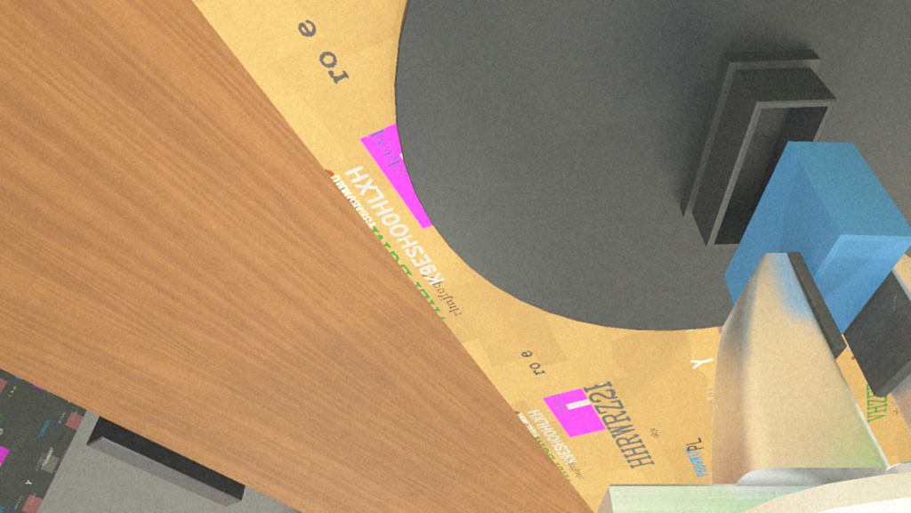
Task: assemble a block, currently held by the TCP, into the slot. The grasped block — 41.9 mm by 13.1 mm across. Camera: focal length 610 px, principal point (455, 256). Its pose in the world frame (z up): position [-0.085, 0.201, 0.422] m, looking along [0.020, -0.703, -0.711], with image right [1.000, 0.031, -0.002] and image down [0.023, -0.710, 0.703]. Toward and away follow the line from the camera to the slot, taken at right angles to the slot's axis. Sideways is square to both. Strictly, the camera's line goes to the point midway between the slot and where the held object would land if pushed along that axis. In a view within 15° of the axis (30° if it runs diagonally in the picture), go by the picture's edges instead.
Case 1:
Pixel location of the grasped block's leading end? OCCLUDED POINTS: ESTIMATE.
(780, 214)

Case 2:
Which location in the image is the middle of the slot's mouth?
(765, 182)

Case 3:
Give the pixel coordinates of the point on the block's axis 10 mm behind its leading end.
(795, 245)

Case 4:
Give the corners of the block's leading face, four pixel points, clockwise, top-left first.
(789, 142), (846, 143), (773, 273), (727, 272)

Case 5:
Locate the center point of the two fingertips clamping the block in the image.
(814, 279)

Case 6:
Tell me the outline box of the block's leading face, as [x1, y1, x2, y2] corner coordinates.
[727, 142, 846, 273]

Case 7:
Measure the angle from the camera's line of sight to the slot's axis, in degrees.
45.0 degrees

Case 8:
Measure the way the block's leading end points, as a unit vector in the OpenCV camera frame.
[0.04, -0.72, 0.69]

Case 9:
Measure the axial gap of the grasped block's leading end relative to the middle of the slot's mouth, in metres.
0.0179 m

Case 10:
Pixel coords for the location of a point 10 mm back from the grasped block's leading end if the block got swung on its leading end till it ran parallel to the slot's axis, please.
(797, 244)

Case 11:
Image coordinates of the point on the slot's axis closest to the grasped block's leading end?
(792, 228)

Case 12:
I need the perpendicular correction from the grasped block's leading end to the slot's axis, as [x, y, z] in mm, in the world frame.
[4.6, -4.3, 0.0]

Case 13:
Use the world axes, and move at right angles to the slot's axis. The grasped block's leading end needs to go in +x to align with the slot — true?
Yes

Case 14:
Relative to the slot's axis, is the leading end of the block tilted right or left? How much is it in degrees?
Right, 2.8 degrees

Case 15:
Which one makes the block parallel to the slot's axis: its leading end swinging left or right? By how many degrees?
Left, 2.8 degrees

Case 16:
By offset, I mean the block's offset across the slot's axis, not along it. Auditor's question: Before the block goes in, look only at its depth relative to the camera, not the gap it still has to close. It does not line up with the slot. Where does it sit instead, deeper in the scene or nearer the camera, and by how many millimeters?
Nearer the camera, 6.2 mm

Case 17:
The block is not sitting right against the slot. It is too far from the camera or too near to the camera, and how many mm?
Too near to the camera, by 6.2 mm.

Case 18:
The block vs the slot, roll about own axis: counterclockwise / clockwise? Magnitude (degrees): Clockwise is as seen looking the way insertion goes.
Clockwise, 2.2 degrees

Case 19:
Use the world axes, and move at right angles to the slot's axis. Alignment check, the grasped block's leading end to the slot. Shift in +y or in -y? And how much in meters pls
-y, 0.0043 m

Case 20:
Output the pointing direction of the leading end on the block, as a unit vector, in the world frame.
[0.04, 0.03, -1.00]

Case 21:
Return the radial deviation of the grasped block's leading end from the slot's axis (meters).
0.0063 m
